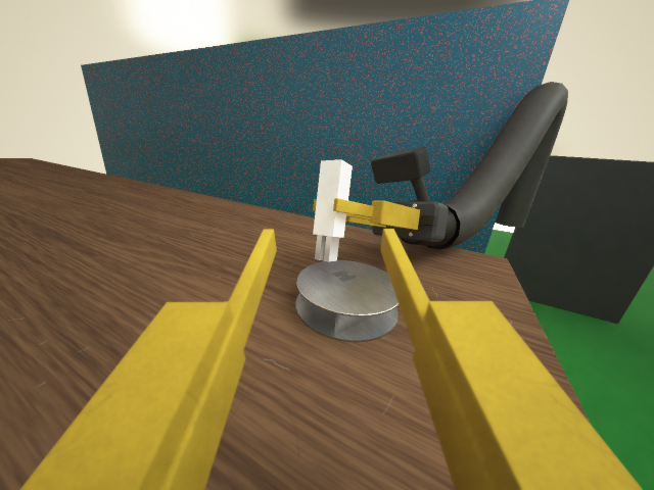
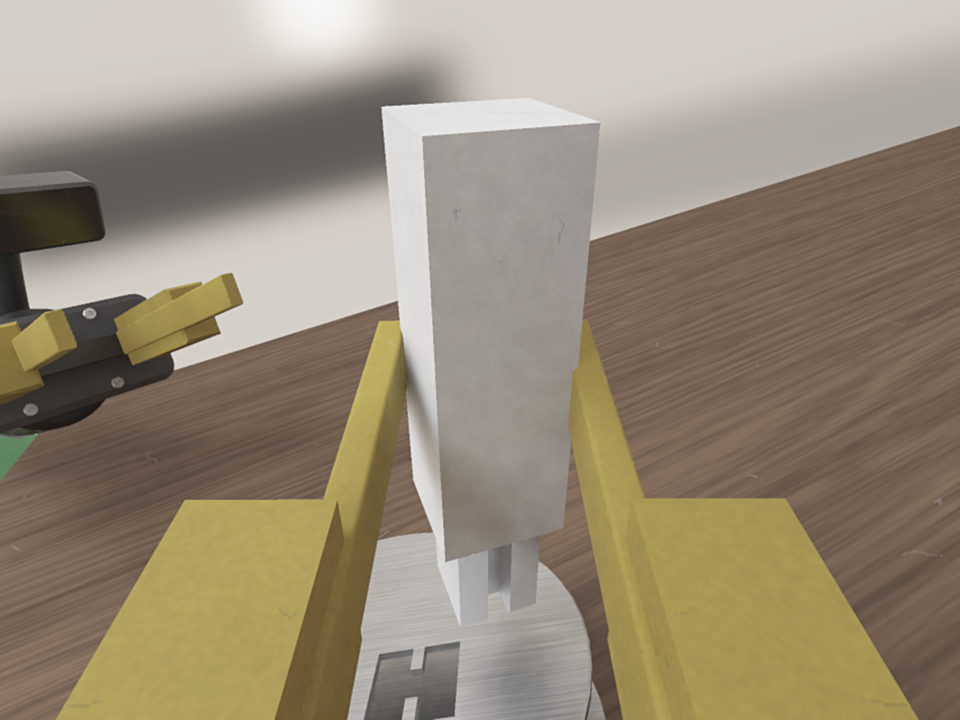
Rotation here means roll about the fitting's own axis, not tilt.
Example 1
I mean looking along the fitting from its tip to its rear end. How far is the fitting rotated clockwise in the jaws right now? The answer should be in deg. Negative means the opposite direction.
+20
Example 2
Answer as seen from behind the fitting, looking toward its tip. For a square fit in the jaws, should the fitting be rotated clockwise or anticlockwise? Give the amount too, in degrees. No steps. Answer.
20° clockwise
